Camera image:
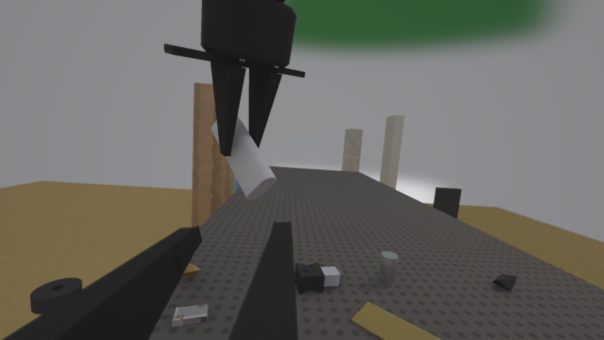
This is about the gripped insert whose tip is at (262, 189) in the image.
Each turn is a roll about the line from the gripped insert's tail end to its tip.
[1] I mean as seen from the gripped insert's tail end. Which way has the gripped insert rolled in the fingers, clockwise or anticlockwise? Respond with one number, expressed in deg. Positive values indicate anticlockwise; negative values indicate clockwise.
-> 19
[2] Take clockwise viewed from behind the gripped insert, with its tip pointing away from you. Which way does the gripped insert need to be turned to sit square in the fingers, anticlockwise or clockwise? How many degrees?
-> clockwise, 19 degrees
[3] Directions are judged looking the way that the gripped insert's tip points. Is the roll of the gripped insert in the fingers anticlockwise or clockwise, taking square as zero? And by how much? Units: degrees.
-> anticlockwise, 19 degrees
